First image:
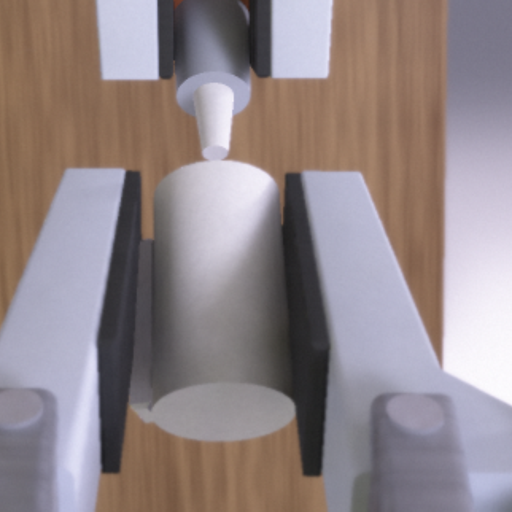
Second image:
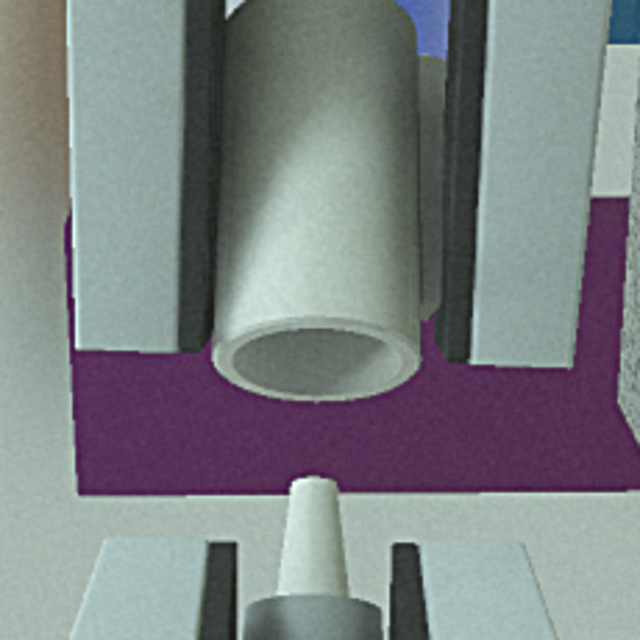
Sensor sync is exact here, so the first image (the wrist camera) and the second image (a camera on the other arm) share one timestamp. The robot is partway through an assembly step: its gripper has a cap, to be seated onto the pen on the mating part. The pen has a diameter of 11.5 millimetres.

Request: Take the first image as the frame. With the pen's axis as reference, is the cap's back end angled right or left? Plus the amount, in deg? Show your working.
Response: Leading end at [216, 195]
20 mm back along its center line: [221, 338]
If it were straight, that would be at [221, 337]
The difference has a component of 0.0 px left
At about 8.63 px/mm, that's 0.0 / 8.63 = 0.0 mm
Its back end leans asin(0.0 / 20) = 0° that way
Final answer: 0°
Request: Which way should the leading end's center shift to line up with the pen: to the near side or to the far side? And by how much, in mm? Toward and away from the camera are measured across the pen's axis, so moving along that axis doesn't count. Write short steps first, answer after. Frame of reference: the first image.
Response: The first image: leading end at [216, 195], pen at [215, 153]
The second image: leading end at [316, 363], pen at [314, 485]
Let g be the gap along the axis, d the offset away from the first image's camera, and s the offset to the right in the first image
s ≈ 0.0 mm
In the first image it looks 5.4 mm out along the axis: 0.79 g + 0.61 d = 5.4
In the second image it looks 9.3 mm out along the axis: 0.95 g - 0.32 d + 0.01 s = 9.3
Solving: g = 8.9 mm, d = -2.7 mm
Final answer: 2.7 mm to the far side
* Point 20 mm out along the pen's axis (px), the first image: [219, 282]
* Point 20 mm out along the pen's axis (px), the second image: [316, 249]
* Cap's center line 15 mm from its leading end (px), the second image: [318, 190]
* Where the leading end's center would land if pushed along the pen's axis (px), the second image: [315, 473]
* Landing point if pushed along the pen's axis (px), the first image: [214, 140]
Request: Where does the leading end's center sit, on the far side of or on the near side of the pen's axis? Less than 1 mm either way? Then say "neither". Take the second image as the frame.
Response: Near side
